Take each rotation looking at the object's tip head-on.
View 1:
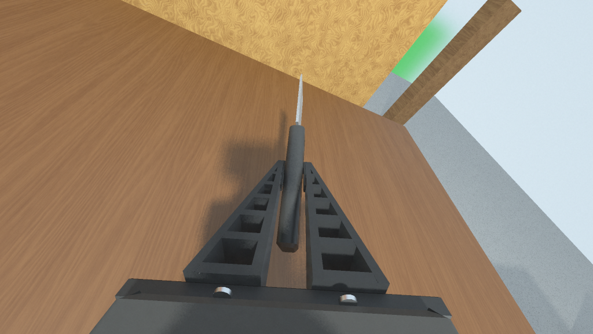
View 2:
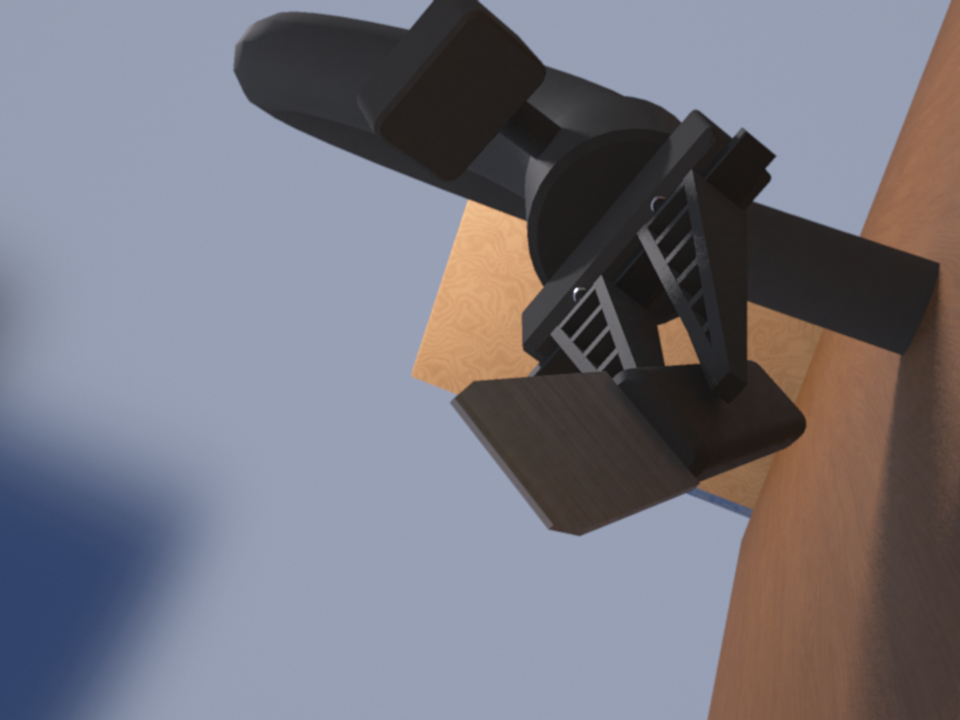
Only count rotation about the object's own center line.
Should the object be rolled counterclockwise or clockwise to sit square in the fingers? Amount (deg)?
Counterclockwise, 5 degrees
